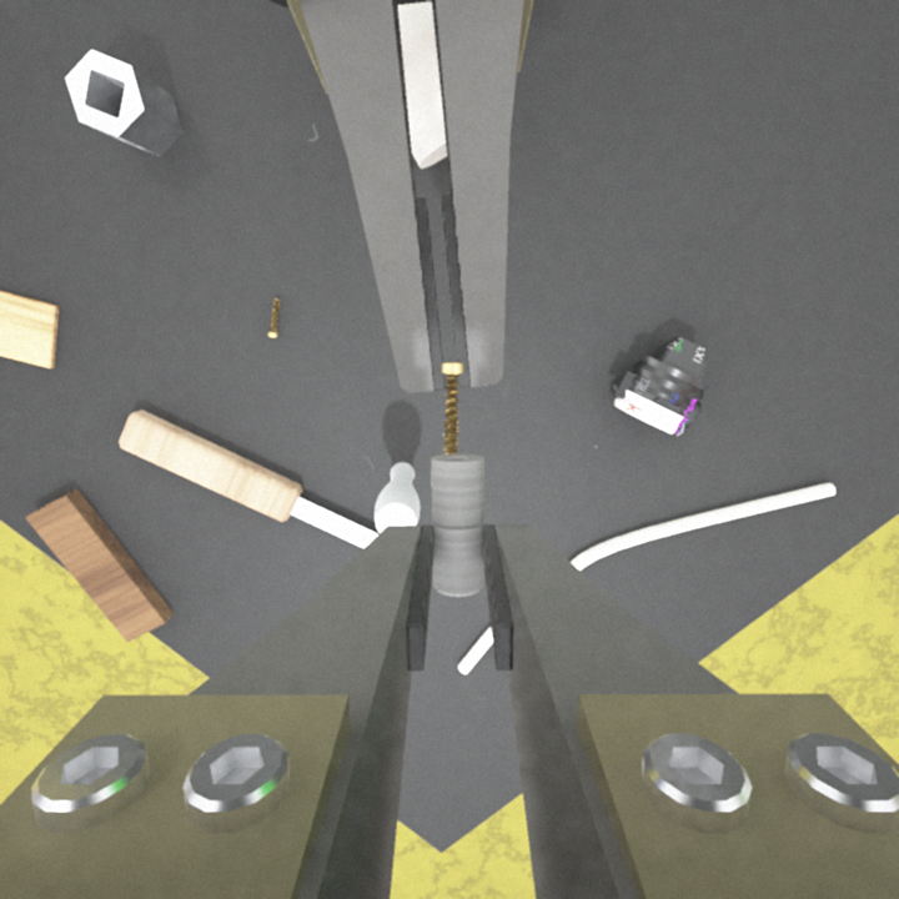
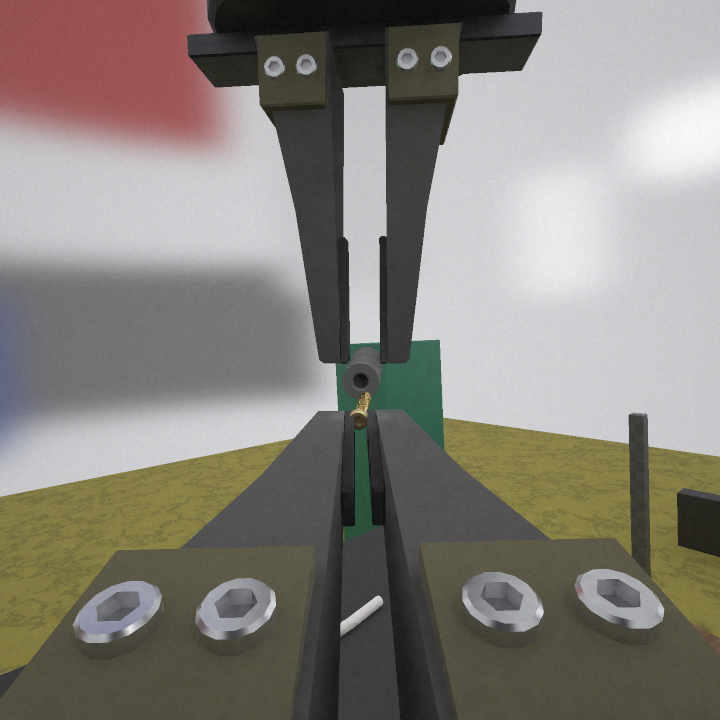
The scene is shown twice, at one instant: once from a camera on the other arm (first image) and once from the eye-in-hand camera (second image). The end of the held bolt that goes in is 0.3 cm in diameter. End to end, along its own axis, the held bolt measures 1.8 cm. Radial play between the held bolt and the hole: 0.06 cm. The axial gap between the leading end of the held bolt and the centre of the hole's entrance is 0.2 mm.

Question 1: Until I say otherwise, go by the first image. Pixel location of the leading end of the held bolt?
(450, 453)

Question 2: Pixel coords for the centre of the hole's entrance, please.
(457, 457)

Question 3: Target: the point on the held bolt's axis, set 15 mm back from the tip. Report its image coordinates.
(452, 378)

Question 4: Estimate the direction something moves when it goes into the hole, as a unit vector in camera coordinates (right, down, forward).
[0.01, 0.99, 0.14]

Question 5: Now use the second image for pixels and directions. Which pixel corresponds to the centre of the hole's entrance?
(360, 381)

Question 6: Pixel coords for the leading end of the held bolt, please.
(365, 397)

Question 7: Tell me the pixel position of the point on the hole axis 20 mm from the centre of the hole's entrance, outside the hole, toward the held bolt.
(353, 403)

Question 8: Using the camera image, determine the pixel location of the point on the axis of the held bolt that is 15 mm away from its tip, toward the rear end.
(359, 416)

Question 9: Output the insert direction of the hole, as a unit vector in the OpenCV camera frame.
[0.08, -0.20, 0.98]

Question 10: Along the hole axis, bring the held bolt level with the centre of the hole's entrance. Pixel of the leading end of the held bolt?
(365, 397)

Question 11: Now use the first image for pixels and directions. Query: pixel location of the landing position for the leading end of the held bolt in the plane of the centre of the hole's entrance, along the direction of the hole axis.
(450, 454)

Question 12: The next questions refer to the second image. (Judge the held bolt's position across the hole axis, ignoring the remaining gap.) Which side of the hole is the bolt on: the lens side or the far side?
the far side

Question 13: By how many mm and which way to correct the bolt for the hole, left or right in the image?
2 mm left

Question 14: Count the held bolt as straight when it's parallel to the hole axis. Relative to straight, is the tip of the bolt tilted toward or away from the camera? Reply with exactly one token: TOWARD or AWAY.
TOWARD

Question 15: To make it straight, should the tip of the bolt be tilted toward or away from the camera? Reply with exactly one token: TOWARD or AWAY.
AWAY
